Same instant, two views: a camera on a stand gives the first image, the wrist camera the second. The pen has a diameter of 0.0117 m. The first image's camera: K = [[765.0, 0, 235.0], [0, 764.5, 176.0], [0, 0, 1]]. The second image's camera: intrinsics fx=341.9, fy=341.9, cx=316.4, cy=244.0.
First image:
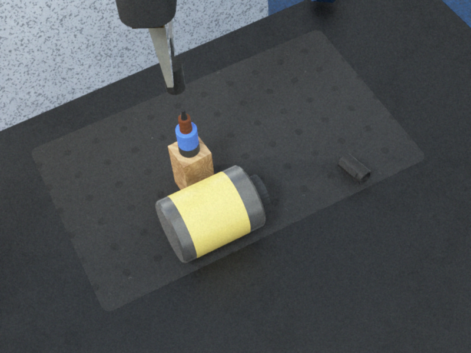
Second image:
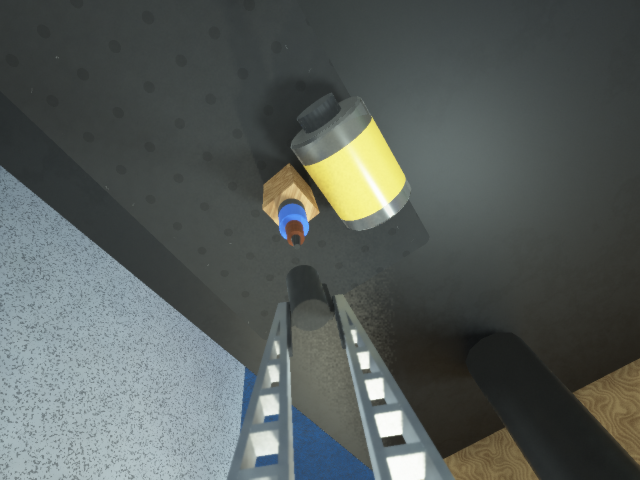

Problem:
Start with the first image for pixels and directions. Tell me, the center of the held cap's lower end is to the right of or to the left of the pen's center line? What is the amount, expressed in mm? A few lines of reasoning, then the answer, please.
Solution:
Leading end at [175, 87], pen at [182, 110]
Gap along the axis ≈ 30.3 mm
Pushed straight on, it lands at [179, 110]
Its miss has a component of 3.2 px to the left
Scale that way ≈ 1.17 px/mm
Offset = 3.2 / 1.17 = 2.7 mm
Final answer: Left, 2.7 mm
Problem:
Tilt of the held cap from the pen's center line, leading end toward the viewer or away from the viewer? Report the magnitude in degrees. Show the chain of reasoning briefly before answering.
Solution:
Leading end at [175, 87]
20 mm back along its center line: [172, 71]
If it were straight, that would be at [172, 70]
The difference has a component of 0.8 px toward the viewer
At about 0.93 px/mm, that's 0.8 / 0.93 = 0.9 mm
Its back end leans asin(0.9 / 20) = 3° that way, so its leading end points away from the viewer
Final answer: Away, 3 degrees
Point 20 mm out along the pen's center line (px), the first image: [180, 95]
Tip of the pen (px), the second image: [297, 246]
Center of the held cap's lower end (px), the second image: [302, 279]
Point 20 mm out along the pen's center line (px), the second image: [299, 264]
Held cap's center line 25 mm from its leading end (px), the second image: [309, 309]
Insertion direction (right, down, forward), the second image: [-0.12, -0.45, 0.88]
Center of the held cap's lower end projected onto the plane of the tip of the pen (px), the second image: [298, 250]
